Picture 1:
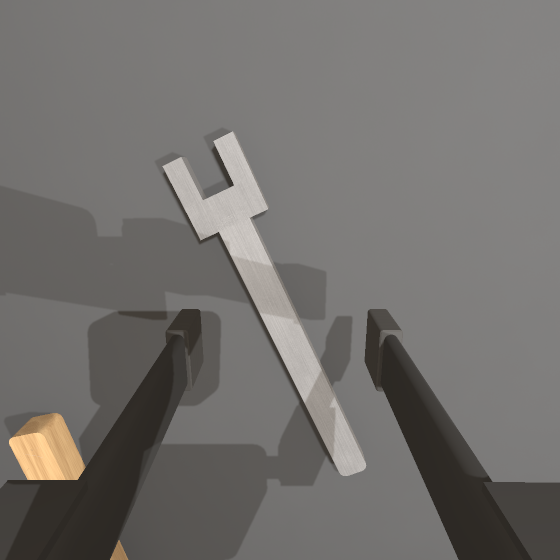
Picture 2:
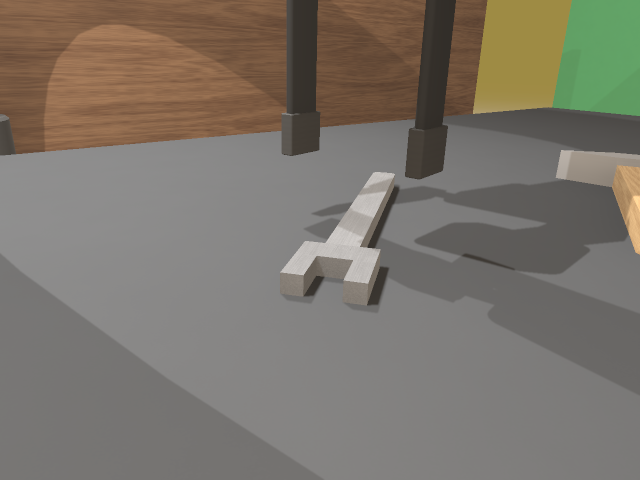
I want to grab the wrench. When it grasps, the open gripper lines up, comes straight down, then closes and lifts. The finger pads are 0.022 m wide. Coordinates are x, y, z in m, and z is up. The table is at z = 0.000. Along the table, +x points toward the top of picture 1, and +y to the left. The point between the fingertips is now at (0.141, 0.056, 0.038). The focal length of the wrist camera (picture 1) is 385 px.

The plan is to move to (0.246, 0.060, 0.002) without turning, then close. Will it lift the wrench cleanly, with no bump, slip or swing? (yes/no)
no
